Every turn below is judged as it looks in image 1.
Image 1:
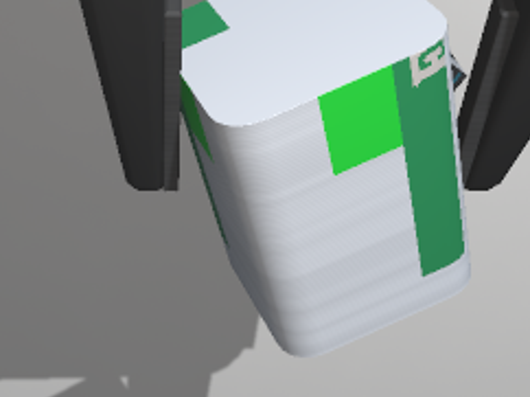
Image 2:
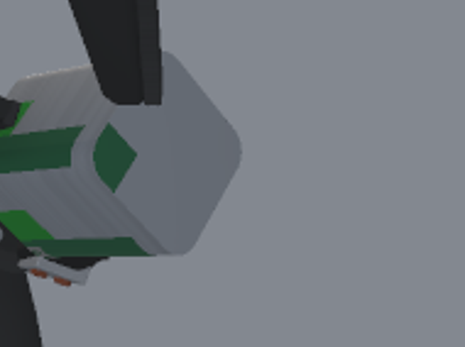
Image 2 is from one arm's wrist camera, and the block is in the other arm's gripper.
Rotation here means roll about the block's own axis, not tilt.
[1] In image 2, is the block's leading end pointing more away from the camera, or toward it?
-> toward
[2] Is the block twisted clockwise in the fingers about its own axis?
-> no
